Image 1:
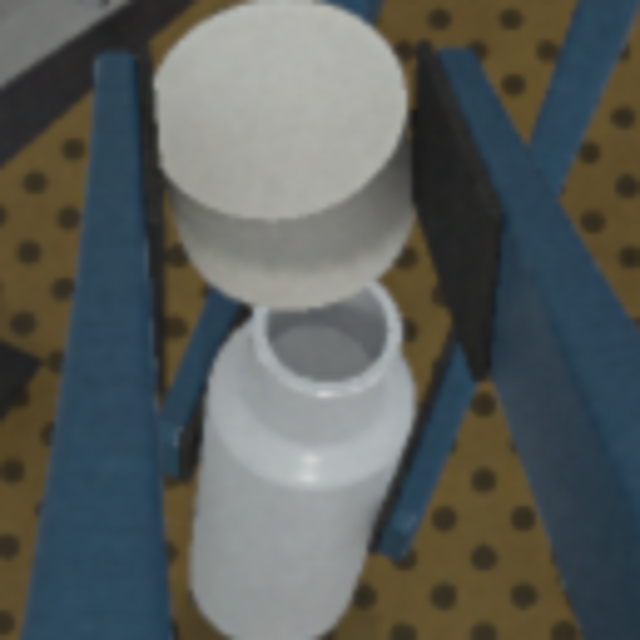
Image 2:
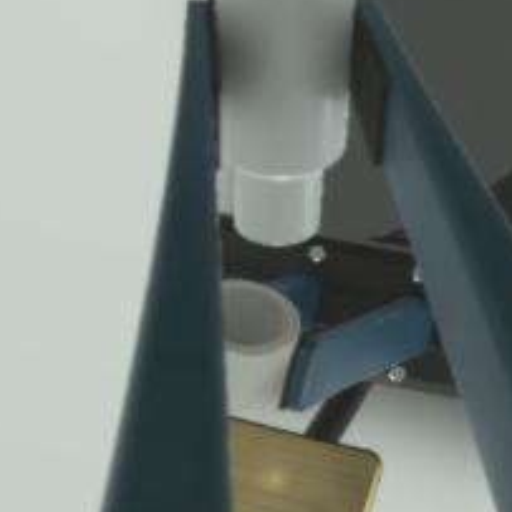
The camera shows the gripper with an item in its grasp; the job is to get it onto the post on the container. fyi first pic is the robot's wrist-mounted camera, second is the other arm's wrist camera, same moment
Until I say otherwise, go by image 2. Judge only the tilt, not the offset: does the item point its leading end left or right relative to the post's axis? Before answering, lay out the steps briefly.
Leading end at [244, 315]
10 mm back along its center line: [234, 351]
If it were straight, that would be at [243, 354]
The difference has a component of 8.7 px left
At about 5.26 px/mm, that's 8.7 / 5.26 = 1.7 mm
Its back end leans asin(1.7 / 10) = 10° that way, so its leading end points right
Final answer: right
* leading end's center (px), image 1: [295, 204]
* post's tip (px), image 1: [326, 327]
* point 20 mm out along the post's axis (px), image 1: [348, 228]
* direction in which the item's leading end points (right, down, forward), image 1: [0.14, 0.64, 0.76]
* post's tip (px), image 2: [276, 223]
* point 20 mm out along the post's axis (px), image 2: [272, 311]
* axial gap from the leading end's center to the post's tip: 20.9 mm
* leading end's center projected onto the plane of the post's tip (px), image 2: [247, 223]
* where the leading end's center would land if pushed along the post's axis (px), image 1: [278, 309]
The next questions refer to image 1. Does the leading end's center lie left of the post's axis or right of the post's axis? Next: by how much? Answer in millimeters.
left, 4.9 mm
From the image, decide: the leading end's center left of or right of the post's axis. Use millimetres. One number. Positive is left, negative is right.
4.9
